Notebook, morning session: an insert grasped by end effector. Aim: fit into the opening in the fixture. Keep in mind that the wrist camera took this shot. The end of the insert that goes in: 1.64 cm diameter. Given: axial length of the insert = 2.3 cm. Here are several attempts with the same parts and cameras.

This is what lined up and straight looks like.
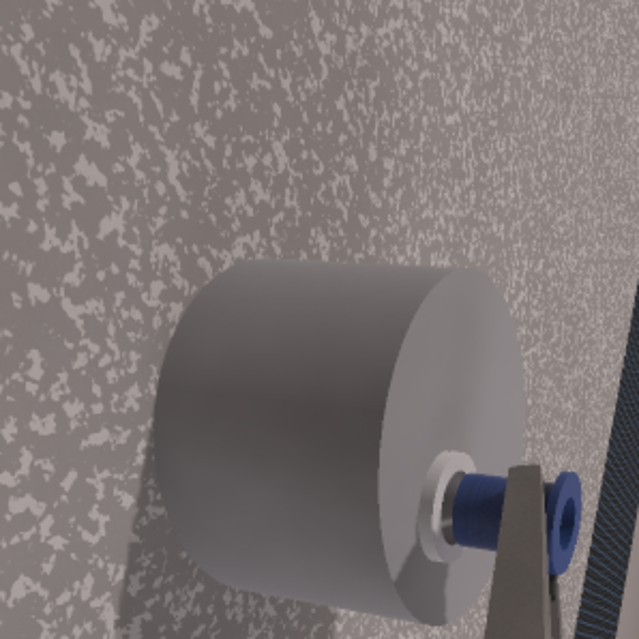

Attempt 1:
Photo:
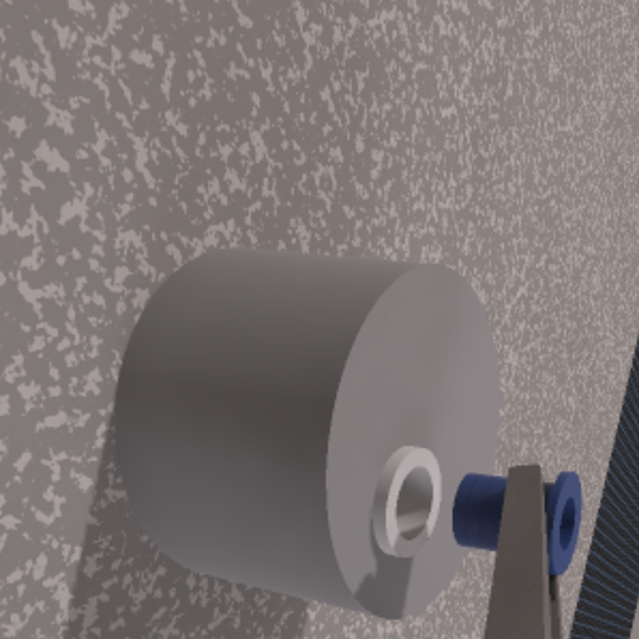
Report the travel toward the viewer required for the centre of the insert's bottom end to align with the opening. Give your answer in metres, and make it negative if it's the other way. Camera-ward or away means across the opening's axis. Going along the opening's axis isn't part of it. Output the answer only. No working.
0.002
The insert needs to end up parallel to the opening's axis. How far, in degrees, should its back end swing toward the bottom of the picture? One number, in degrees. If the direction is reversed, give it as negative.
3

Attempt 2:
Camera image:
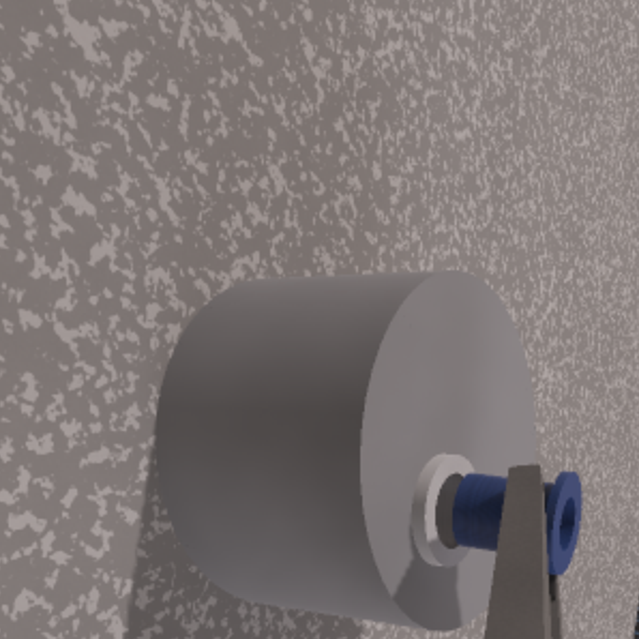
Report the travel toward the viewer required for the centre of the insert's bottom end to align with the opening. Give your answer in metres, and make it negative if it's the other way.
0.002
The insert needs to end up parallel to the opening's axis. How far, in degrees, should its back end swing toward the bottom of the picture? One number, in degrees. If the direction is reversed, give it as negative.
-3

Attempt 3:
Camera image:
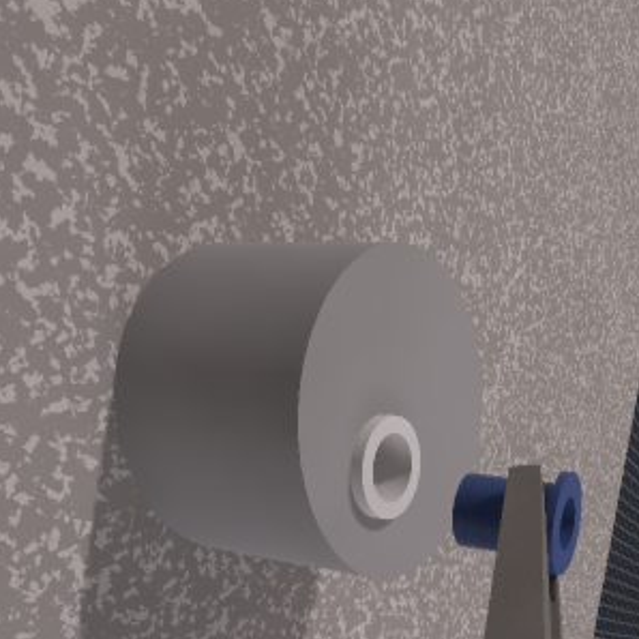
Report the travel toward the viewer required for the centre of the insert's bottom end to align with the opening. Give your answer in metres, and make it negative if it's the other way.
-0.006
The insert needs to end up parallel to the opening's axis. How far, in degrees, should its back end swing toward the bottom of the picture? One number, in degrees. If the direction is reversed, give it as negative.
0

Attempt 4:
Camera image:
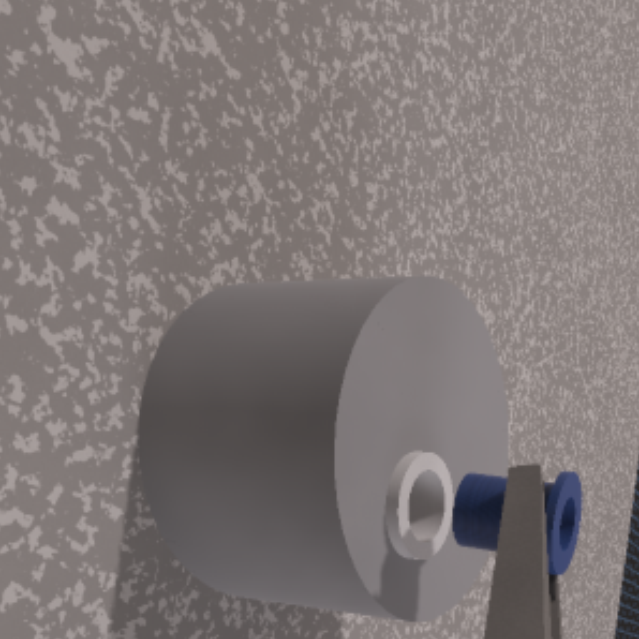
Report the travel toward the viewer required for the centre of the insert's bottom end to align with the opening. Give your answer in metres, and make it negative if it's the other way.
-0.003
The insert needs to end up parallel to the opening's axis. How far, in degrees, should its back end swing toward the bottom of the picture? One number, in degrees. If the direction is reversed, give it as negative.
-3

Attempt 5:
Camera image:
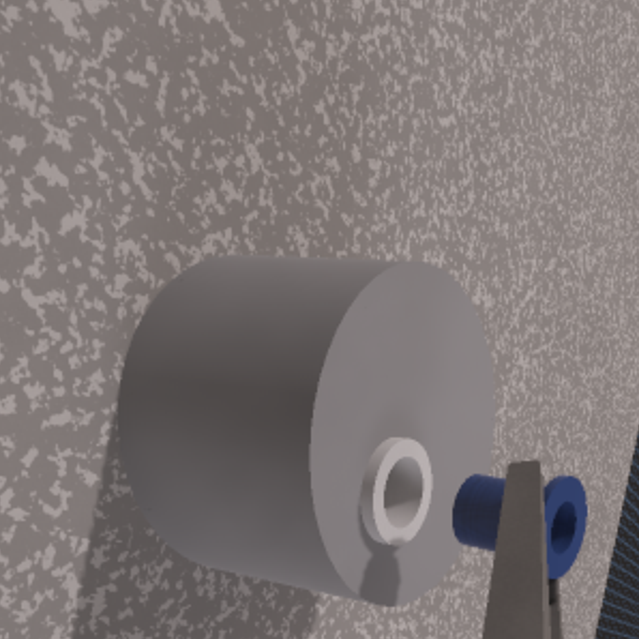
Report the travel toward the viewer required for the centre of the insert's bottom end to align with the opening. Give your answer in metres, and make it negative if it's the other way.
0.002
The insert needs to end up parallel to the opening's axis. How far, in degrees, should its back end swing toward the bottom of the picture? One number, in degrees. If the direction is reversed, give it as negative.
-2
